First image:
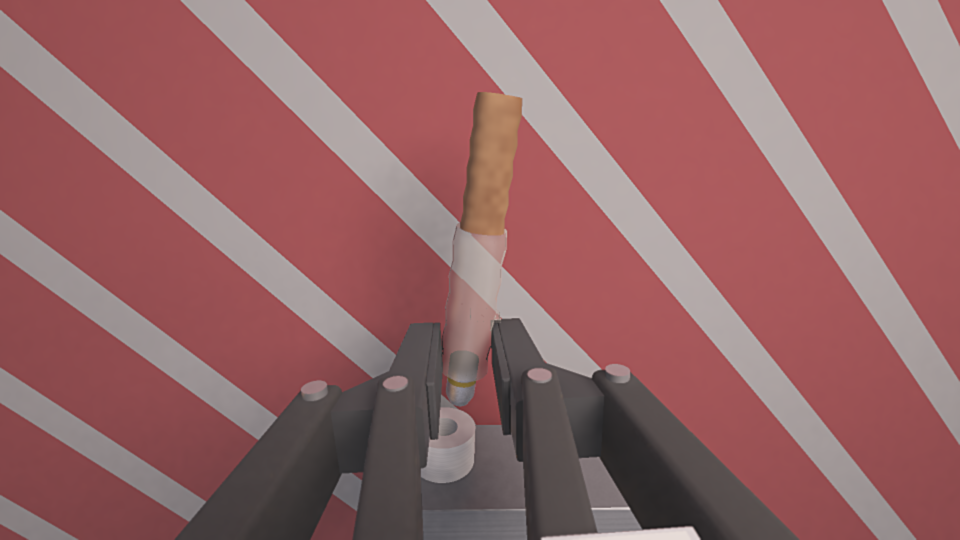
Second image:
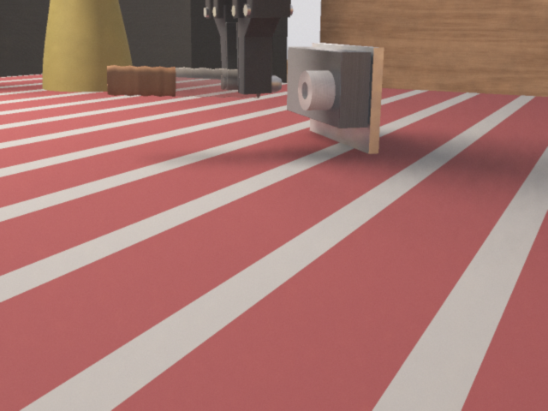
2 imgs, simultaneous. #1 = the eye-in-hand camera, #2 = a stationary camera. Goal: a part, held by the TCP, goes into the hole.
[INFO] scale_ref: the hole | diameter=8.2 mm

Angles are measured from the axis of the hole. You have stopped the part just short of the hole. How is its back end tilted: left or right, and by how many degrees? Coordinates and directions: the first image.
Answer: Right, 5°
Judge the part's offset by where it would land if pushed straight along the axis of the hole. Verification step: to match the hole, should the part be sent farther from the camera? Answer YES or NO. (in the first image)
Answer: YES
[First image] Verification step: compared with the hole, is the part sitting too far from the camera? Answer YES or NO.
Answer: NO
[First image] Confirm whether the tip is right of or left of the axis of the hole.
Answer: right
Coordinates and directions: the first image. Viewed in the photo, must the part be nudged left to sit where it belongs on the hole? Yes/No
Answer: Yes
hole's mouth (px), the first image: (443, 426)
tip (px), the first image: (458, 400)
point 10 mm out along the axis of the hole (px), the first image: (444, 397)
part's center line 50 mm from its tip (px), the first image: (481, 227)
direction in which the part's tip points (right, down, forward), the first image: [-0.13, 0.94, 0.32]
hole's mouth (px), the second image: (304, 90)
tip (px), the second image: (280, 84)
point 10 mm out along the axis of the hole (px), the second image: (285, 91)
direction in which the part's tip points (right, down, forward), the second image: [0.97, -0.02, 0.24]
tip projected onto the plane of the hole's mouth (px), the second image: (301, 84)
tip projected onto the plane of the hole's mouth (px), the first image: (458, 432)
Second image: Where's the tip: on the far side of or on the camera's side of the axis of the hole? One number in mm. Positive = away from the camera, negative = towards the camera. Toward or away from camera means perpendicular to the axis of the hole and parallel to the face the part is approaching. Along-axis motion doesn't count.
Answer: 3.9
